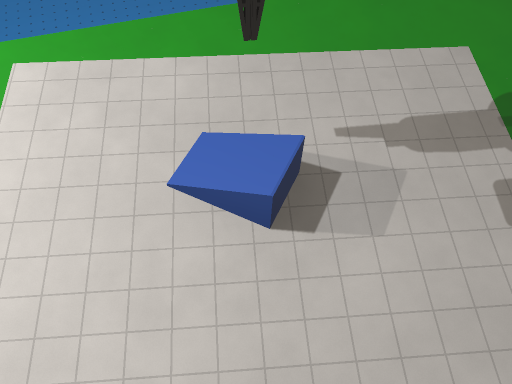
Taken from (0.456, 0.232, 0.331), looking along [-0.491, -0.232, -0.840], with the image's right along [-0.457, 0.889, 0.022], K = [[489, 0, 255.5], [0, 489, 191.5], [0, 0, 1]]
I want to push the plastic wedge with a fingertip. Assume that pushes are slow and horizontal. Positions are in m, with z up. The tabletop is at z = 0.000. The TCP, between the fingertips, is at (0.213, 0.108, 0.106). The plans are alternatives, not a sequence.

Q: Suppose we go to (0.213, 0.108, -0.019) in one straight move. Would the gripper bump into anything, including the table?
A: Yes.

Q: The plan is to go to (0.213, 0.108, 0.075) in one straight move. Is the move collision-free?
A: Yes.

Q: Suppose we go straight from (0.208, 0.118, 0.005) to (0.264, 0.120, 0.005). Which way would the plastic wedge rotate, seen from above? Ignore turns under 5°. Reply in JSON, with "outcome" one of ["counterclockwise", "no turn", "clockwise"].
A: {"outcome": "counterclockwise"}

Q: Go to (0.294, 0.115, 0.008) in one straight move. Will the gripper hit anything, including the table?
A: Yes

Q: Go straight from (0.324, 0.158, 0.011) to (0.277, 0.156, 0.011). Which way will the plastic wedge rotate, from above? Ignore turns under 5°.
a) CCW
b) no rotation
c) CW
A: a

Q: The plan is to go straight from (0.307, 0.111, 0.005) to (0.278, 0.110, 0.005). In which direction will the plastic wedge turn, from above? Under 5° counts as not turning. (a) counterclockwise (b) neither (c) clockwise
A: c

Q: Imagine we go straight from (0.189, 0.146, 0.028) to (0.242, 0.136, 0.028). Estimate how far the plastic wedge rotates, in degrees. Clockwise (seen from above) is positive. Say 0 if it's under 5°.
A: 0

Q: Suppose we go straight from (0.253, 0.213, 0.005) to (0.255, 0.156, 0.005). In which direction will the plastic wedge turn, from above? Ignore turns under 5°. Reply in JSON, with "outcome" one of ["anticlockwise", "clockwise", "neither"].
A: {"outcome": "neither"}

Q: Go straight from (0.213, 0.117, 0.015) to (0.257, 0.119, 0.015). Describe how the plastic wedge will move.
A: It slides, and turns counterclockwise by about 25° (seen from above).

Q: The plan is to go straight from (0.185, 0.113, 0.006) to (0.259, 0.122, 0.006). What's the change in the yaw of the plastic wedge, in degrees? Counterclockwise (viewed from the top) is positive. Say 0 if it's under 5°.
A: 27

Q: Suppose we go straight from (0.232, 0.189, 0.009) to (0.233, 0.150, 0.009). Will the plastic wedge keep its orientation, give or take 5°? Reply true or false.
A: false
